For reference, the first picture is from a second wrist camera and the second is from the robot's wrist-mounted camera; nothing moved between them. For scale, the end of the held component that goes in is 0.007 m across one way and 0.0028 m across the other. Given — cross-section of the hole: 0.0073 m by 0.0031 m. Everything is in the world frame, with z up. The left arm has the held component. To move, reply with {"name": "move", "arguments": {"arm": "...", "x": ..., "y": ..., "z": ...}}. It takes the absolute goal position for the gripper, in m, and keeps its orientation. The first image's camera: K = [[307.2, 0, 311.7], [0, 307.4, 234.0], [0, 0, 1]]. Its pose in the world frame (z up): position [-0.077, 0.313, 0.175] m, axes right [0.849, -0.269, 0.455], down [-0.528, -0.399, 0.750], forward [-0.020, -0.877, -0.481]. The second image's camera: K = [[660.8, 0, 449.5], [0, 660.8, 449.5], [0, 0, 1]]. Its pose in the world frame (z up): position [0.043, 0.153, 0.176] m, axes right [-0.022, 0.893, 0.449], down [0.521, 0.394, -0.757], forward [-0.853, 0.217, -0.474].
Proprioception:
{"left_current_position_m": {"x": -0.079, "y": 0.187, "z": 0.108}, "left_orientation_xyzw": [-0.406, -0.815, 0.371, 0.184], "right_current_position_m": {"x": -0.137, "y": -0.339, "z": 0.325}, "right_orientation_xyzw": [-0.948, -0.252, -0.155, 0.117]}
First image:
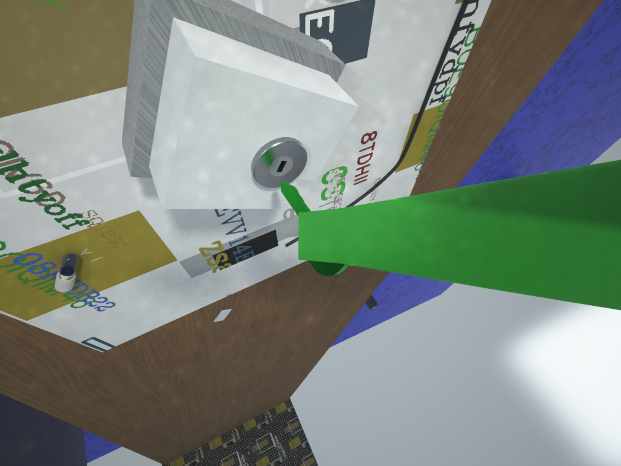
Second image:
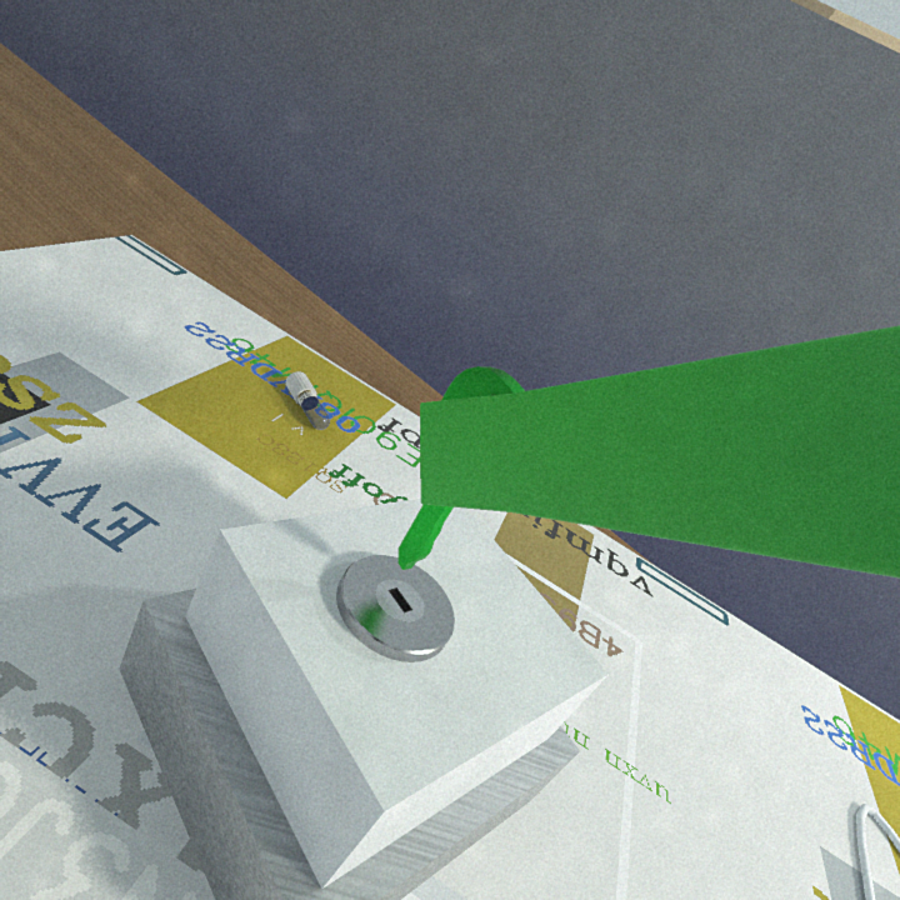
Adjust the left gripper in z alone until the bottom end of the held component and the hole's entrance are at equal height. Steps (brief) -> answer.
Now at {"x": -0.079, "y": 0.187, "z": 0.108}
Move by {"x": 0.000, "y": 0.000, "z": -0.008}
x: -0.079 + 0.000 = -0.079
y: 0.187 + 0.000 = 0.187
z: 0.108 - 0.008 = 0.100
Answer: {"name": "move", "arguments": {"arm": "left", "x": -0.079, "y": 0.187, "z": 0.100}}
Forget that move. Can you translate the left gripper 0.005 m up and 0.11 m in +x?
{"name": "move", "arguments": {"arm": "left", "x": 0.031, "y": 0.187, "z": 0.113}}
